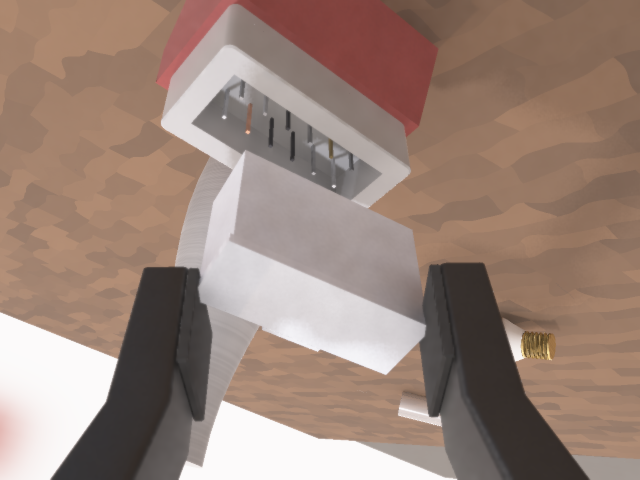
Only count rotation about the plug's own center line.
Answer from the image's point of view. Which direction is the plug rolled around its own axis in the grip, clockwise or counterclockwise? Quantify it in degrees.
clockwise, 31°
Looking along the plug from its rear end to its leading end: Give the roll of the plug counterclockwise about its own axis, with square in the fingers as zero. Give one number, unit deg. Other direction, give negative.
-31
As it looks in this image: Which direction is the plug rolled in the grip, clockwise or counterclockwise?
clockwise
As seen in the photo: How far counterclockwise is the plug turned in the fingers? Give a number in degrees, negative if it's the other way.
-31
